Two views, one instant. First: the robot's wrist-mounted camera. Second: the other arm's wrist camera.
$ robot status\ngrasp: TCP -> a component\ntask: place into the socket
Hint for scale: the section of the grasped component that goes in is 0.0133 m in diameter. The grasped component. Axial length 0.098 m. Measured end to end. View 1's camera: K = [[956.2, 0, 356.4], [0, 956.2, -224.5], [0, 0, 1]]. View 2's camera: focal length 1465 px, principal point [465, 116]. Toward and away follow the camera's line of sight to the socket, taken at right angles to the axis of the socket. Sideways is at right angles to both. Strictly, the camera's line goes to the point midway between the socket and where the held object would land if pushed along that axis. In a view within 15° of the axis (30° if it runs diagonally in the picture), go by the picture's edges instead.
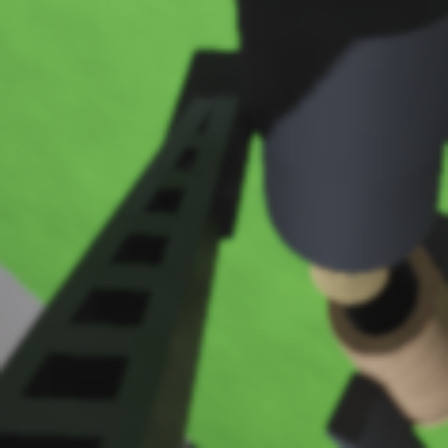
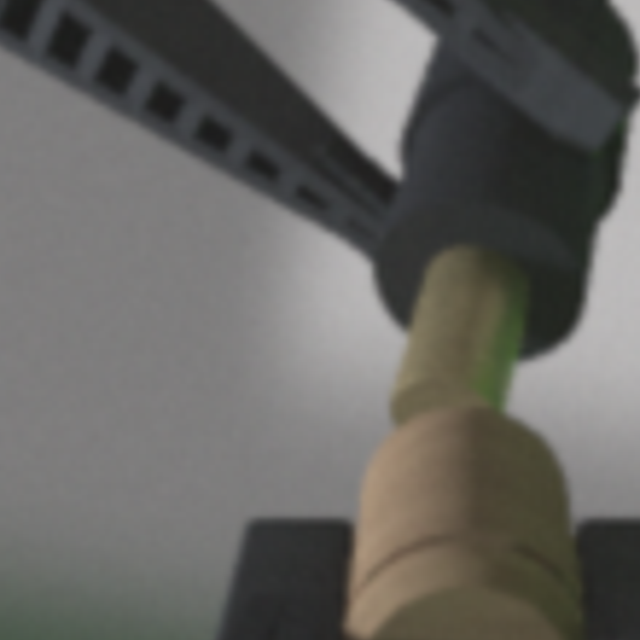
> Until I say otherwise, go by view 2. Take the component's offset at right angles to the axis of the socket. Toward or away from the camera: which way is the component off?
Toward the camera
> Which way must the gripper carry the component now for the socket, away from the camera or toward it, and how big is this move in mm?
Away from the camera, 1.1 mm.
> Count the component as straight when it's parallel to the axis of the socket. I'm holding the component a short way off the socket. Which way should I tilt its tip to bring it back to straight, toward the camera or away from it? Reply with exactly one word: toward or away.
toward
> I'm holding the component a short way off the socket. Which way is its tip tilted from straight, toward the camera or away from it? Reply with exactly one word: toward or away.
away
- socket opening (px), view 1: [381, 293]
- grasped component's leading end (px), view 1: [349, 264]
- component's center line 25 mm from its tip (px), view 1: [352, 177]
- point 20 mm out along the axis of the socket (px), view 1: [340, 233]
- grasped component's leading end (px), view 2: [444, 419]
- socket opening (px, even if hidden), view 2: [465, 497]
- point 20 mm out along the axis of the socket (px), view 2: [465, 407]
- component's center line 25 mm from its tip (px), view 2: [481, 274]
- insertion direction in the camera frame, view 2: [0.00, 0.28, -0.96]
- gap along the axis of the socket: 15.1 mm
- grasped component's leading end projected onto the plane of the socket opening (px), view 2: [442, 488]
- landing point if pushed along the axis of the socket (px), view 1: [379, 308]
